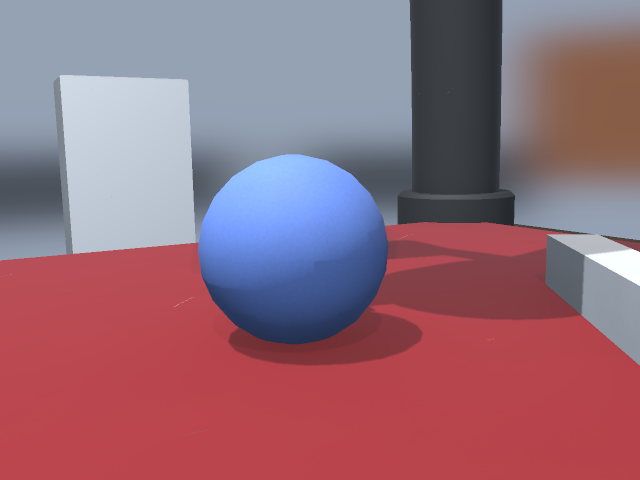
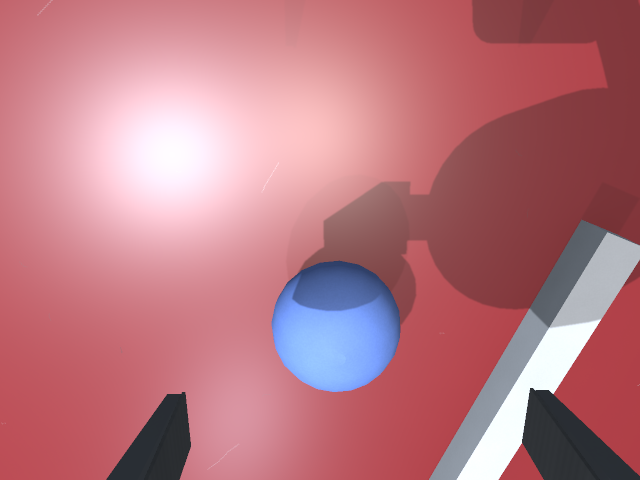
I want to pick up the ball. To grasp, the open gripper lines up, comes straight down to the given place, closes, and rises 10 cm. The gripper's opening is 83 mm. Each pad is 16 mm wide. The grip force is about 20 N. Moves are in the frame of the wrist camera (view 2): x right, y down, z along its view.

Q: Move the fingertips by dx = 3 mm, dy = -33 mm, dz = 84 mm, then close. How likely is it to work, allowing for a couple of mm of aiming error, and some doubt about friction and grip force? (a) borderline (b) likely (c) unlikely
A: a
